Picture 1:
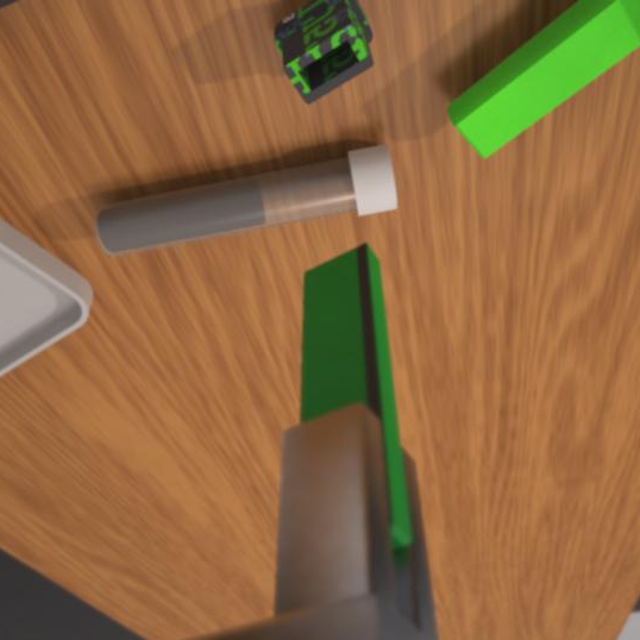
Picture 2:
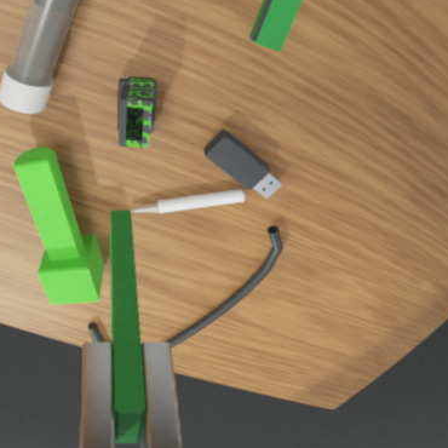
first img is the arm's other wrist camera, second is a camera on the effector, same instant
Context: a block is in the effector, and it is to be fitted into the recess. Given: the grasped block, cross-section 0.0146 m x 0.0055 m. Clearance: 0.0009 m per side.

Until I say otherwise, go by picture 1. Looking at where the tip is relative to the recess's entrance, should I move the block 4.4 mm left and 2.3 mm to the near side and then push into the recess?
No. That move goes the wrong way. Swing the block's rear end 3.4 degrees right and 5.2 degrees to the far side, pivoting on its tip. Move the block 4.4 mm right and 2.3 mm to the near side. Then slide it straight in.
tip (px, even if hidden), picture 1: (341, 264)
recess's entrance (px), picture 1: (328, 66)
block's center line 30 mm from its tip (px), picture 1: (346, 375)
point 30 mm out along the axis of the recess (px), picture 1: (338, 122)
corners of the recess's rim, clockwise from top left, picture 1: (297, 71), (347, 39), (360, 61), (310, 91)
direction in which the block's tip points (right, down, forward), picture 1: [0.00, -0.69, 0.73]
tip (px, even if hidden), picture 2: (120, 229)
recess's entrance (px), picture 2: (134, 124)
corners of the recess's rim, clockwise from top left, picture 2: (126, 106), (144, 107), (142, 141), (125, 140)
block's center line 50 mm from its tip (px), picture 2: (126, 381)
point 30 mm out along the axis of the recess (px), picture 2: (130, 158)
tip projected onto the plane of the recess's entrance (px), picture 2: (134, 114)
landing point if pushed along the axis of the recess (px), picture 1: (314, 76)
